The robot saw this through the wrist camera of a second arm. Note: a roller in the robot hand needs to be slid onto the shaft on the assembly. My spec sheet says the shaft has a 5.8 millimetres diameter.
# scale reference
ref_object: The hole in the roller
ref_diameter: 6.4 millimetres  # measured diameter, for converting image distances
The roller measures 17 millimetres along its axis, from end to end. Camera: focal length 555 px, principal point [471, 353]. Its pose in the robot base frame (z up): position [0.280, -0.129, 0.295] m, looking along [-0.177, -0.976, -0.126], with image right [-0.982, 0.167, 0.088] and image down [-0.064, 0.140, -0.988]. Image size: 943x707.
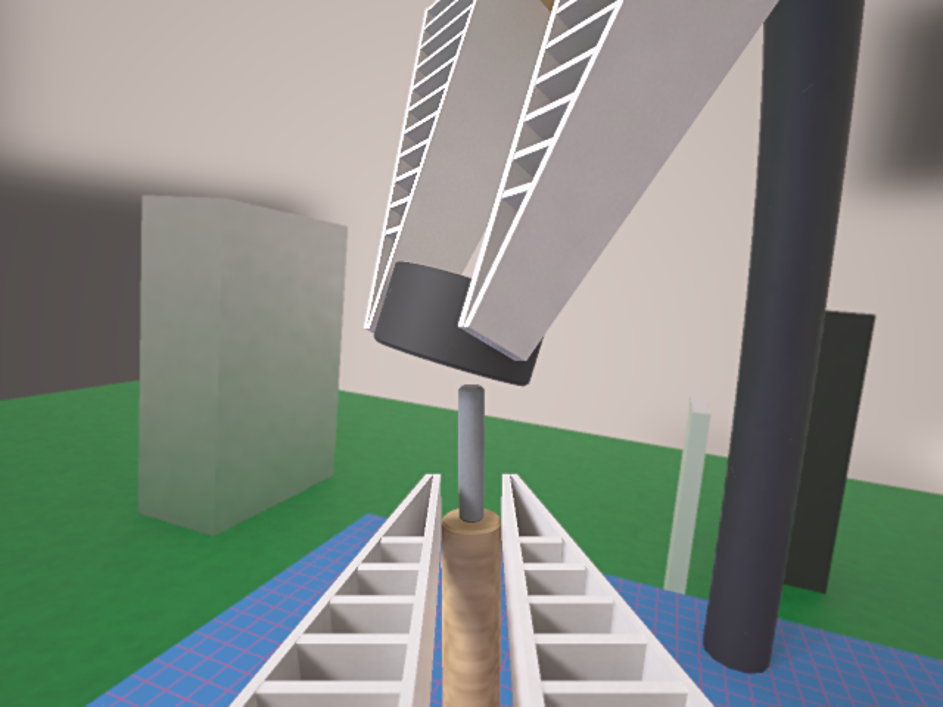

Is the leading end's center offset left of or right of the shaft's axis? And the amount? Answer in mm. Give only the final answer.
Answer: 4.5 mm left

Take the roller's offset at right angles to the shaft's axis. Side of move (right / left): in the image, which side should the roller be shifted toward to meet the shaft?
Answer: Right

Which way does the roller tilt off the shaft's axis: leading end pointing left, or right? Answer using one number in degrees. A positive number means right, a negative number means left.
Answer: -17

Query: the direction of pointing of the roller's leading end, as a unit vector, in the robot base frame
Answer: [0.22, 0.06, -0.97]

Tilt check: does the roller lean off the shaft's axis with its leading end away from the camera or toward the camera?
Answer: Toward

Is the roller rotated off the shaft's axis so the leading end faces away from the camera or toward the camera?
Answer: Toward

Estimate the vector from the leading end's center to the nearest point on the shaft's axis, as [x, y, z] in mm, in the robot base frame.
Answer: [-4.6, -0.8, 0.4]

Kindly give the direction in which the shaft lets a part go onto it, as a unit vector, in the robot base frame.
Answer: [-0.09, 0.01, -1.00]

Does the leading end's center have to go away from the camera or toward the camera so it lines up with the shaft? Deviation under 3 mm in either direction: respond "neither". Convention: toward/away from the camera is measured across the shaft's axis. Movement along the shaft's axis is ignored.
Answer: neither
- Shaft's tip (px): [471, 386]
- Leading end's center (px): [450, 363]
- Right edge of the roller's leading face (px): [527, 386]
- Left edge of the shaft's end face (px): [461, 386]
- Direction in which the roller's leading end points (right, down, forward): [-0.29, 0.96, 0.02]
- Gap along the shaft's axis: 5.3 mm
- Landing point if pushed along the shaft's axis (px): [450, 387]
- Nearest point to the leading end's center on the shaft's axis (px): [471, 362]
